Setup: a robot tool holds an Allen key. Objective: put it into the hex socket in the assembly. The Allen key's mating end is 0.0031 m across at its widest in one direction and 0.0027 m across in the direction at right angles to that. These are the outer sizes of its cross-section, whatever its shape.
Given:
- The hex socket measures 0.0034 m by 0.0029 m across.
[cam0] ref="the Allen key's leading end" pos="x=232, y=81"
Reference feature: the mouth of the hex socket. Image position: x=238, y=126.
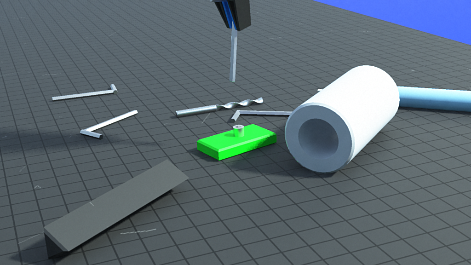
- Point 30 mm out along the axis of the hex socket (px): x=235, y=70
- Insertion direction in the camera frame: [0.05, 0.94, 0.34]
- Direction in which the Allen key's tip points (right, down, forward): [-0.05, 0.96, 0.28]
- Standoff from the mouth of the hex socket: 25 mm
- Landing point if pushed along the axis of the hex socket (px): x=234, y=128
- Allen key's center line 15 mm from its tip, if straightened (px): x=230, y=52
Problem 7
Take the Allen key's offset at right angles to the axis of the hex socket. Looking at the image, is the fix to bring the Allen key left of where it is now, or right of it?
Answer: The fix is to bring it right.
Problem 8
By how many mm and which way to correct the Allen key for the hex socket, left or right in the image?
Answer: 2 mm right
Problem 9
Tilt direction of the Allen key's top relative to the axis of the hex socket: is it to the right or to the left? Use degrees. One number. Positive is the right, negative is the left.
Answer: 5
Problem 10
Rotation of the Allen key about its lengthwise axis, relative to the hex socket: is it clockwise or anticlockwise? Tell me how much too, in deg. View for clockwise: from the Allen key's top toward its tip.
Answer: Unclear from this view: probably between 22° clockwise and 53° anticlockwise. I'd look again from closer, or from another side.
